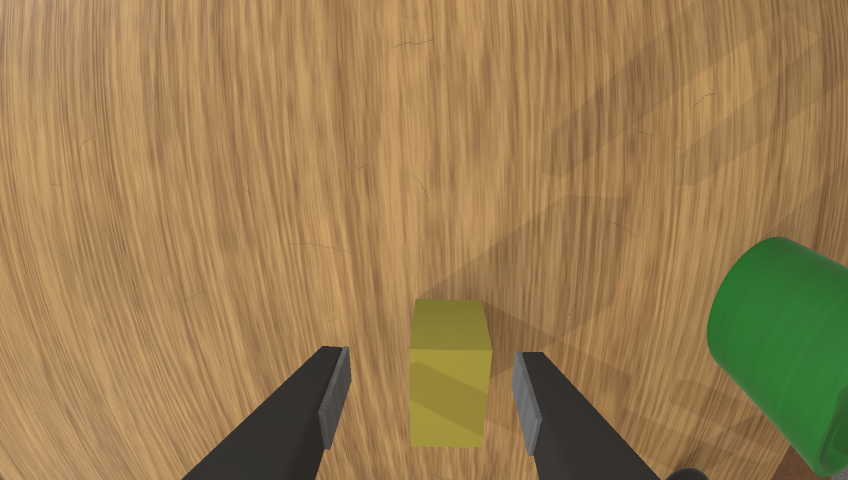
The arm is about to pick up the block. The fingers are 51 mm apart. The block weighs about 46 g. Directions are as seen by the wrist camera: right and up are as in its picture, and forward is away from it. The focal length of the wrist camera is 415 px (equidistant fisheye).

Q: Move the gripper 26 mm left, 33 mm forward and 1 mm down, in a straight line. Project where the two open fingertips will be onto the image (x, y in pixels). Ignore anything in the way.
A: (300, 338) and (428, 345)

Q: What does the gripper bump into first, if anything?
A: The block
